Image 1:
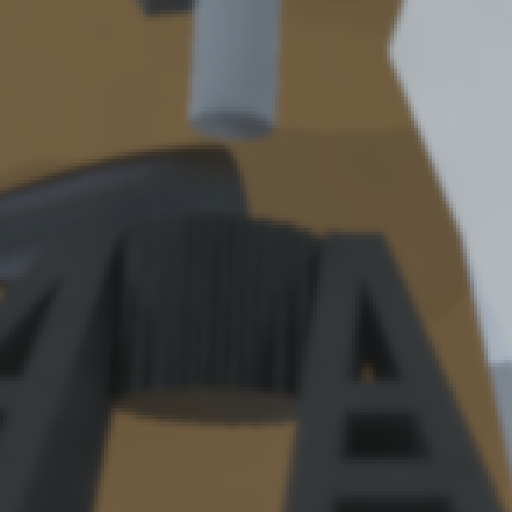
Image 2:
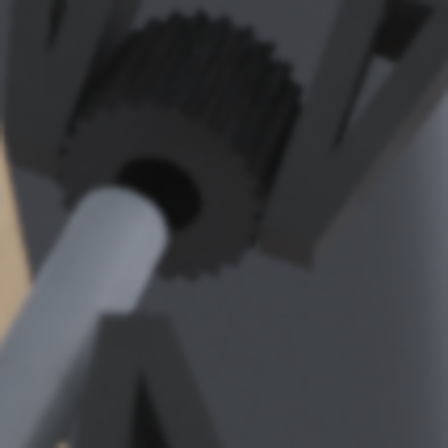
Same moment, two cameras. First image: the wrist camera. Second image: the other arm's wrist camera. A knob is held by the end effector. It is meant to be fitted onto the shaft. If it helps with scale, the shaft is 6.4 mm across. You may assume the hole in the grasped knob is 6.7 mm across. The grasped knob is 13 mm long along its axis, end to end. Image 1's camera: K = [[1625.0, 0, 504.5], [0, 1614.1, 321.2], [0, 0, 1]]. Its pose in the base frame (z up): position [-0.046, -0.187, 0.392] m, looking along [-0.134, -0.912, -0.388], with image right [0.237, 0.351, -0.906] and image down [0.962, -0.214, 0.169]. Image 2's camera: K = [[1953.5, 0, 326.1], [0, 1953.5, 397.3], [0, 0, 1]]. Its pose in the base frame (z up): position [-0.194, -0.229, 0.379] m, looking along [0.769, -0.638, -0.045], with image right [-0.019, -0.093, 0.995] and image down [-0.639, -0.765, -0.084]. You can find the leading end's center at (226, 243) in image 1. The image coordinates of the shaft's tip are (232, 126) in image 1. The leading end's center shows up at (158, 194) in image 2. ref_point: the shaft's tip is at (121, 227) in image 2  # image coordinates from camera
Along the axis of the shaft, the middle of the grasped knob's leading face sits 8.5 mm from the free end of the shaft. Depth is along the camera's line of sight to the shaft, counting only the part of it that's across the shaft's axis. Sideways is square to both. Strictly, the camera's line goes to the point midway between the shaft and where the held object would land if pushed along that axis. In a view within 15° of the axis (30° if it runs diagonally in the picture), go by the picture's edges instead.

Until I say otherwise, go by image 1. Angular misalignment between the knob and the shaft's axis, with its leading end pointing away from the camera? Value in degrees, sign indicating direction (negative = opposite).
0
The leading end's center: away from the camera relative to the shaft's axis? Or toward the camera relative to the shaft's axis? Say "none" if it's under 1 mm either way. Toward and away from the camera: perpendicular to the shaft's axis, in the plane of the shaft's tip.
Away
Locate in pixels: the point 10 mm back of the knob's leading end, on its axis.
(220, 369)
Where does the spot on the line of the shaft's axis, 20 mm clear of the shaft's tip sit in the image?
(220, 381)
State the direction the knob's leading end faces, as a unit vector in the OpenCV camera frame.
[0.00, -0.97, 0.23]
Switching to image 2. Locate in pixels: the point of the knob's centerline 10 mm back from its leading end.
(197, 120)
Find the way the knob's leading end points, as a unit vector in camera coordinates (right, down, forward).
[-0.24, 0.64, -0.73]
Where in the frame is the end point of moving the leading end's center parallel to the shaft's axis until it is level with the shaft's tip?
(121, 262)
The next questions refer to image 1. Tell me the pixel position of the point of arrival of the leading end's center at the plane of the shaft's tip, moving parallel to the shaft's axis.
(231, 139)
